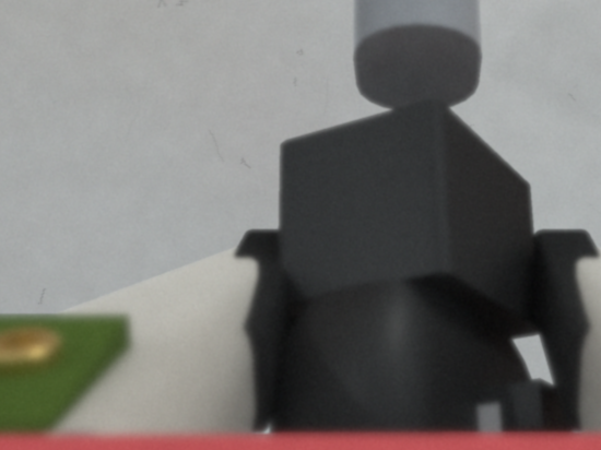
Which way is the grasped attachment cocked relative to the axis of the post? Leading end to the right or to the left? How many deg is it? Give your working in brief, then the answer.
Leading end at (411, 165)
20 mm back along its center line: (417, 338)
If it were straight, that would be at (414, 340)
The difference has a component of 3.5 px to the right
At about 9.56 px/mm, that's 3.5 / 9.56 = 0.4 mm
Its tail end leans asin(0.4 / 20) = 1° that way, so its leading end points to the left
Answer: 1° left
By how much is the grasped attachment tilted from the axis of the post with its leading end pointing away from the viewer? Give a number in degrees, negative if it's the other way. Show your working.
Leading end at (411, 165)
20 mm back along its center line: (417, 338)
If it were straight, that would be at (414, 340)
The difference has a component of 1.5 px toward the viewer
At about 2.28 px/mm, that's 1.5 / 2.28 = 0.7 mm
Its tail end leans asin(0.7 / 20) = 2° that way, so its leading end points away from the viewer
Answer: 2
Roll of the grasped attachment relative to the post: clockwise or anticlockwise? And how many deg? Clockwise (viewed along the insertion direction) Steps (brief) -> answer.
Across its leading end, its midline runs from (338, 183) to (490, 144)
Matched to the post, that would run from (325, 167) to (497, 162)
So it's rolled about 28° anticlockwise
Answer: 28° anticlockwise
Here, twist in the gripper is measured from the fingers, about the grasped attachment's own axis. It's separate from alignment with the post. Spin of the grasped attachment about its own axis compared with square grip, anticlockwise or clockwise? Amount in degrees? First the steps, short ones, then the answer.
Across its leading end, its midline runs from (338, 183) to (490, 144)
Square in the fingers, that would run from (325, 167) to (497, 162)
So it's rolled about 28° anticlockwise
Answer: 28° anticlockwise
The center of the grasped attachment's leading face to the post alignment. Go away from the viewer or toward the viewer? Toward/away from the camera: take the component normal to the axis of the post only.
toward
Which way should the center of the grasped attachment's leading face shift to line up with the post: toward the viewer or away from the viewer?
toward
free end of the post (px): (417, 71)
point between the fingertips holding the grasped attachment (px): (417, 270)
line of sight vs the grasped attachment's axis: 65°
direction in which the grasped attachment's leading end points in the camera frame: [-0.04, -0.93, 0.36]
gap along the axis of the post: 8.5 mm
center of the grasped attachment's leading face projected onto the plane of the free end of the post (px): (410, 96)
